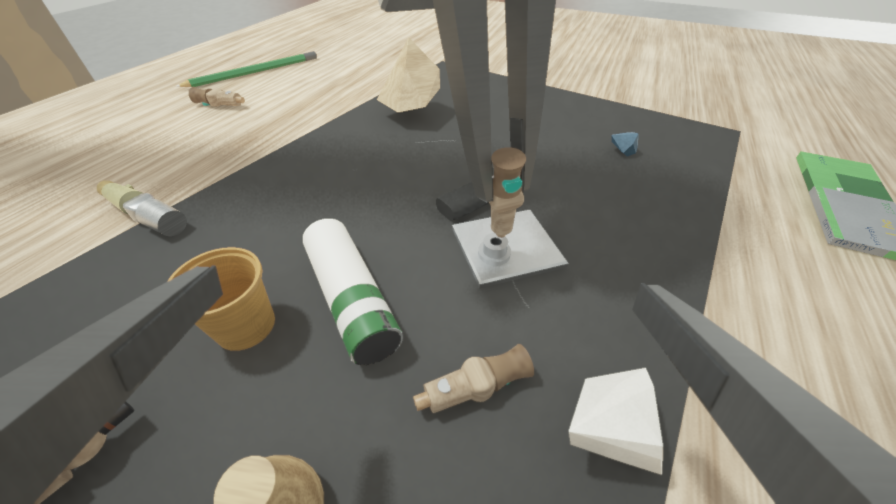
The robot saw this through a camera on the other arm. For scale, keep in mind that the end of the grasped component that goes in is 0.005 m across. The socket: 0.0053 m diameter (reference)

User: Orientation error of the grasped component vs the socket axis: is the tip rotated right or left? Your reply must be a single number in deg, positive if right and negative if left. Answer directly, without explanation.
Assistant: +2
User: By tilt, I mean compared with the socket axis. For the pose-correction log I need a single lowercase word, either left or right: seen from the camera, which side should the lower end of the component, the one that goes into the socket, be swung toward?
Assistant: left
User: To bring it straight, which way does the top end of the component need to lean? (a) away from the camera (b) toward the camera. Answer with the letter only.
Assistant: a
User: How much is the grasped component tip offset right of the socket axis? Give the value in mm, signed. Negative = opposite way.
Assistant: +1.9
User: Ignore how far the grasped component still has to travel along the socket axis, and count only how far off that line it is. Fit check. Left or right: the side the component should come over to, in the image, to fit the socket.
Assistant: Left
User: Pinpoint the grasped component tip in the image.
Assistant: [501, 233]
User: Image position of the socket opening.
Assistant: [495, 241]
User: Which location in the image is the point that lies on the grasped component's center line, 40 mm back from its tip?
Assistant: [507, 165]
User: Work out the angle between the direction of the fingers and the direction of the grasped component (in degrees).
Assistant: 25 degrees
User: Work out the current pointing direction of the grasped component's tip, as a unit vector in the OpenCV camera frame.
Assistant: [0.05, 0.61, 0.79]
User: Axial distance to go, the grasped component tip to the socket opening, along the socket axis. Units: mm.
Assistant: 4.5 mm
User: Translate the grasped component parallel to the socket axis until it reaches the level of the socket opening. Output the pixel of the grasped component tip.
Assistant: [500, 240]
